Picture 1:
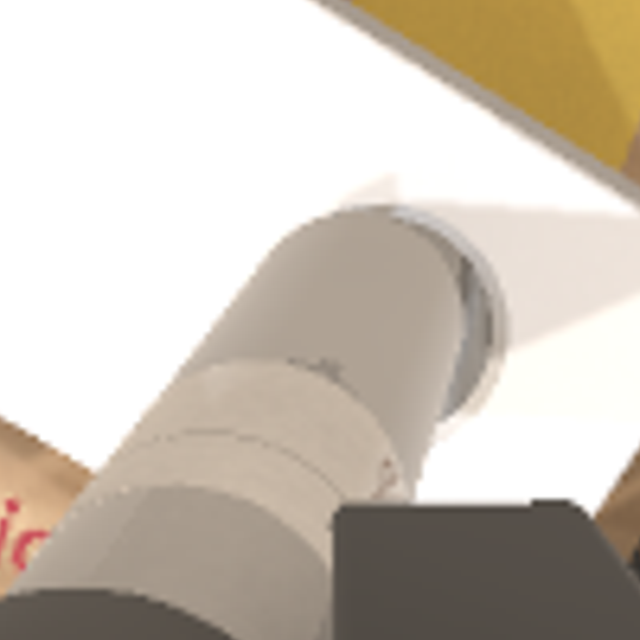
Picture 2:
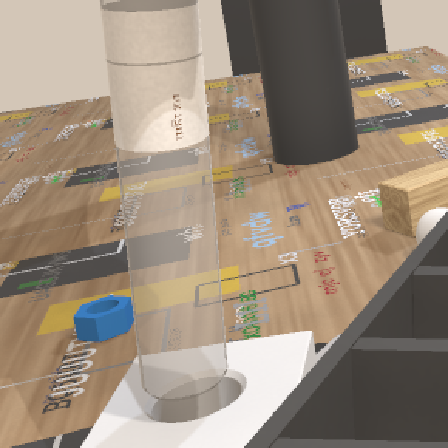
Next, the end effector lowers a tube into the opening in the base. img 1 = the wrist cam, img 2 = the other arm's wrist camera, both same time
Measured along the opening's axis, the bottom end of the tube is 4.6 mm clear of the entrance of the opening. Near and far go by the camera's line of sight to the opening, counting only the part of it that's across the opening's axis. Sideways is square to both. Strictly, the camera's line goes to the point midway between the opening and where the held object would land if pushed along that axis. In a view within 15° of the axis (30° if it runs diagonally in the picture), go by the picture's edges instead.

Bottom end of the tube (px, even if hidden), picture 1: (355, 317)
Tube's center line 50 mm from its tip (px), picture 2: (160, 109)
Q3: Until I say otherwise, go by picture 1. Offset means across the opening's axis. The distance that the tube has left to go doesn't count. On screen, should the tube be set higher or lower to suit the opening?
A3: lower
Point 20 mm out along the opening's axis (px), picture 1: (386, 387)
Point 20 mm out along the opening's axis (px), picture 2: (177, 291)
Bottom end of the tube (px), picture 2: (185, 378)
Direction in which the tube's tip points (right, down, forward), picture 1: [0.12, -0.28, 0.95]
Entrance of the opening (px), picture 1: (379, 332)
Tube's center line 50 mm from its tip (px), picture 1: (244, 532)
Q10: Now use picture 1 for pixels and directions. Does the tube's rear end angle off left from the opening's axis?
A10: Yes
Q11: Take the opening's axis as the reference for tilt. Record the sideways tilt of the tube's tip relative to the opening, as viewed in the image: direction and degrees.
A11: Right, 6.8°
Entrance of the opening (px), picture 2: (196, 394)
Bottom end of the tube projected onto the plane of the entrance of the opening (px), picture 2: (189, 401)
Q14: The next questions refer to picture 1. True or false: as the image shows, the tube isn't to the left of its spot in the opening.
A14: False
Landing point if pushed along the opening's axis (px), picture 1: (355, 307)
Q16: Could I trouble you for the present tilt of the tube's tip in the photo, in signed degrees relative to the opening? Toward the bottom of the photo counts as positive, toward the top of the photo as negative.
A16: -2.6°
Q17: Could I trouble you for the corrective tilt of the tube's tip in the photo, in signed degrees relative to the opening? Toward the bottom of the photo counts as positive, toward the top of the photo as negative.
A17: +2.6°
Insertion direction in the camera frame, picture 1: [0.00, -0.24, 0.97]
